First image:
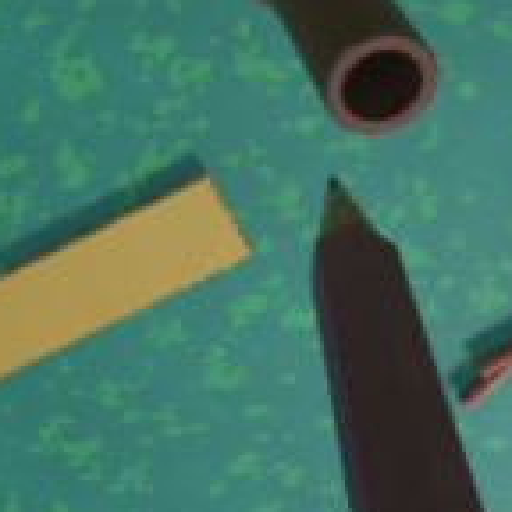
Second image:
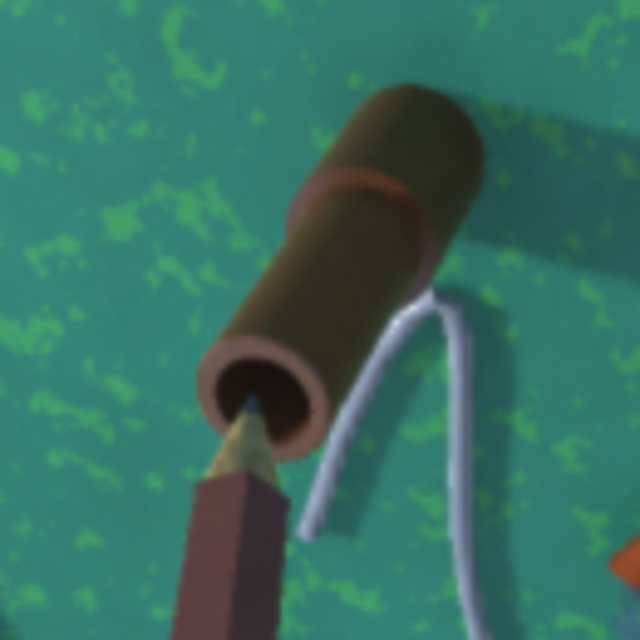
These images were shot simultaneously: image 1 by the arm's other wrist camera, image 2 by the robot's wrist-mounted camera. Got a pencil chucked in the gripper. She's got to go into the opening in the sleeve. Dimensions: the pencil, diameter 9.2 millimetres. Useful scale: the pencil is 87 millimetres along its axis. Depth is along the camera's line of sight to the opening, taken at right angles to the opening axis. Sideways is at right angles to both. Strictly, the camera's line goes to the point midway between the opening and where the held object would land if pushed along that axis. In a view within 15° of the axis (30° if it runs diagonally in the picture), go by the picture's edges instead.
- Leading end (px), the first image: [332, 179]
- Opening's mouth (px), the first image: [382, 86]
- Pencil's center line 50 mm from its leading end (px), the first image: [409, 491]
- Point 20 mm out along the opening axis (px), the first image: [442, 183]
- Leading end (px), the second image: [253, 400]
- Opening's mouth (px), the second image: [262, 402]
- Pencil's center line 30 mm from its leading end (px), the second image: [228, 594]
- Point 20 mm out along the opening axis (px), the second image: [194, 512]
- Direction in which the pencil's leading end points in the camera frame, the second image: [0.00, -0.67, 0.74]
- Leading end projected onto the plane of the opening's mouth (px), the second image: [301, 323]
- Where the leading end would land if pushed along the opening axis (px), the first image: [298, 108]

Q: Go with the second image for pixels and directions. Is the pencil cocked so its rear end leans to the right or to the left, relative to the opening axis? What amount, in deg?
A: Right, 12°

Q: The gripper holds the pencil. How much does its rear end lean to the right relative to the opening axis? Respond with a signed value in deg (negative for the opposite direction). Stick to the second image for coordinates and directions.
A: 12

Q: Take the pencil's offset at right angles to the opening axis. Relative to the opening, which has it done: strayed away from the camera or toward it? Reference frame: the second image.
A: toward

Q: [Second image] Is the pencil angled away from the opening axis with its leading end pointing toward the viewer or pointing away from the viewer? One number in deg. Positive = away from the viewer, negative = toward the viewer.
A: 10

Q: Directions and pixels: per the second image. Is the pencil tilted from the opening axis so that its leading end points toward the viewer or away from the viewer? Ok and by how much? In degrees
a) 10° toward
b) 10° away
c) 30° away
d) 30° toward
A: b

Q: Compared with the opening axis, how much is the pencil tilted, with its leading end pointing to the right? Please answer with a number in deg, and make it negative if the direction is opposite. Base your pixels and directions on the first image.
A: 4

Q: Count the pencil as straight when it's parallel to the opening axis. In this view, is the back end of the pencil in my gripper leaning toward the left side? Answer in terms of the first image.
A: Yes
